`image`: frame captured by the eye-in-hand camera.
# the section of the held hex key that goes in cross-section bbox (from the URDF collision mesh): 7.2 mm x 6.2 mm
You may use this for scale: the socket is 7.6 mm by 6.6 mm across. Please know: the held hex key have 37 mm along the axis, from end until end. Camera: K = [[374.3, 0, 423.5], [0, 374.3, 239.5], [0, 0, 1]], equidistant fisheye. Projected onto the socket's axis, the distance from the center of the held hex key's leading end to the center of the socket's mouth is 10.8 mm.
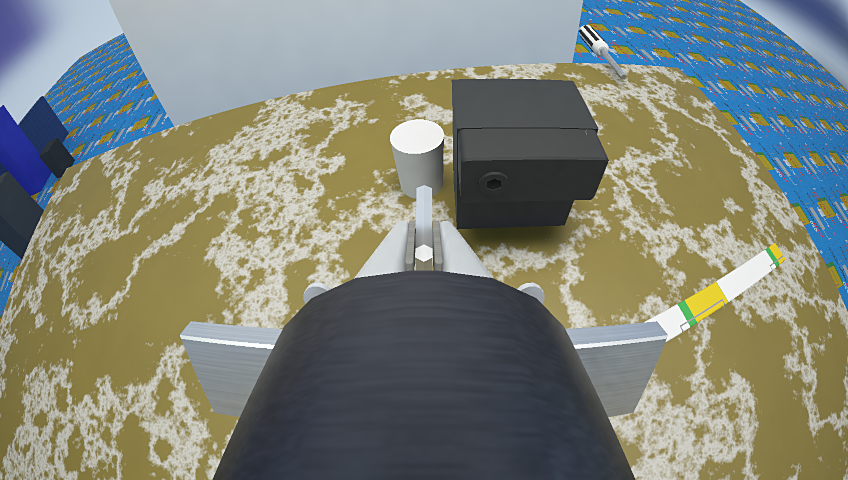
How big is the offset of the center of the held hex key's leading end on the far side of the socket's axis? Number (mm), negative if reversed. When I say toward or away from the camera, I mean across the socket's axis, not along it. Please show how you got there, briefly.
Leading end at (424, 190), socket at (494, 184)
Gap along the axis ≈ 10.8 mm
Pushed straight in, it lands at (424, 171)
Its miss has a component of 18.6 px nearer to the camera
Scale that way ≈ 1.55 px/mm
Offset = 18.6 / 1.55 = 12.0 mm
Answer: -12.0

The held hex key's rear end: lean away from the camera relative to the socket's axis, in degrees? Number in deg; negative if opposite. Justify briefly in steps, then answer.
Leading end at (424, 190)
30 mm back along its center line: (423, 251)
If it were straight, that would be at (424, 250)
The difference has a component of 0.5 px further from the camera
At about 1.5 px/mm, that's 0.5 / 1.5 = 0.3 mm
Its rear end leans asin(0.3 / 30) = 1° that way, so its leading end points nearer to the camera
Answer: +1

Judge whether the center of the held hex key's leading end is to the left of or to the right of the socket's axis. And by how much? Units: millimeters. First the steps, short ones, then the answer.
Leading end at (424, 190), socket at (494, 184)
Gap along the axis ≈ 10.8 mm
Pushed straight in, it lands at (424, 171)
Its miss has a component of 68.6 px to the left
Scale that way ≈ 2.25 px/mm
Offset = 68.6 / 2.25 = 30.5 mm
Answer: 30.5 mm left

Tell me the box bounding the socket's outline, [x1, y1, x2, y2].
[486, 179, 501, 190]

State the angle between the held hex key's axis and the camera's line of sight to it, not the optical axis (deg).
49

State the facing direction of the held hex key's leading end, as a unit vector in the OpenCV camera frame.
[0.00, -0.83, 0.56]

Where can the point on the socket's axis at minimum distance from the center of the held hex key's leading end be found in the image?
(496, 202)
